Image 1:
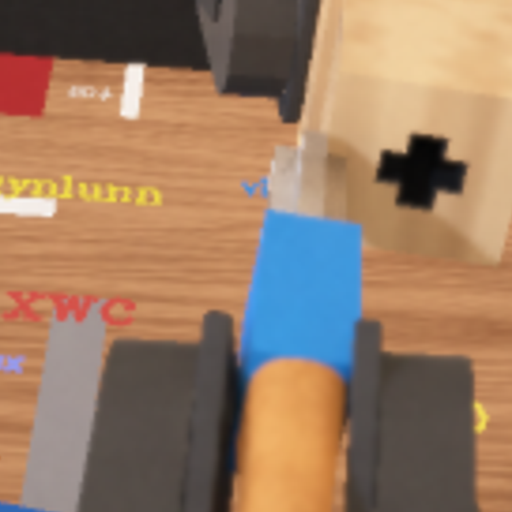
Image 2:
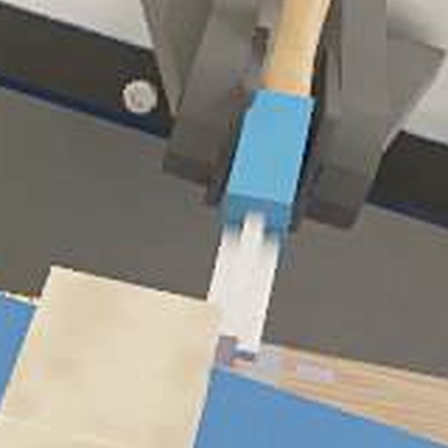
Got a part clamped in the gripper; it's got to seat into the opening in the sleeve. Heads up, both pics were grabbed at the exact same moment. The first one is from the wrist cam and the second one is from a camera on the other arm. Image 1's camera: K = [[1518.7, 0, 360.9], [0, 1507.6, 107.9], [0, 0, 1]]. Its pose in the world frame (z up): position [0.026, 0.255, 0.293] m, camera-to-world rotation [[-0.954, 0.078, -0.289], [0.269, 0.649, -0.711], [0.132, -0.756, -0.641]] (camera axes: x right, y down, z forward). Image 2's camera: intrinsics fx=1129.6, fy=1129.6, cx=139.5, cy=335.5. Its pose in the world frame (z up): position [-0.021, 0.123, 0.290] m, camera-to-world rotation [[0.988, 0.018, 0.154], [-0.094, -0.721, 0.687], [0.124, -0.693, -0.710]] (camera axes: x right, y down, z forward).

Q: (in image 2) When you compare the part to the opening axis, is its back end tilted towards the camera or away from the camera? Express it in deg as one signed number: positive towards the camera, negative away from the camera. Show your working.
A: Tip at [226, 351]
30 mm back along its center line: [284, 97]
If it were straight, that would be at [289, 99]
The difference has a component of 0.2 px away from the camera
At about 7.89 px/mm, that's 0.2 / 7.89 = 0.0 mm
Its back end leans asin(0.0 / 30) = 0° that way
Answer: 0
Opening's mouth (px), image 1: [421, 172]
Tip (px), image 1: [309, 160]
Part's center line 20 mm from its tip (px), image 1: [296, 347]
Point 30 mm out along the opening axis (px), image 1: [429, 484]
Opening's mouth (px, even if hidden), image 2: [133, 335]
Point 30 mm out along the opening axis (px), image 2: [210, 85]
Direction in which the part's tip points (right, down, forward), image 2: [-0.23, 0.80, -0.56]
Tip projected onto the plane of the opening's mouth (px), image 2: [225, 357]
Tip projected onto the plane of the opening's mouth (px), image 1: [309, 156]
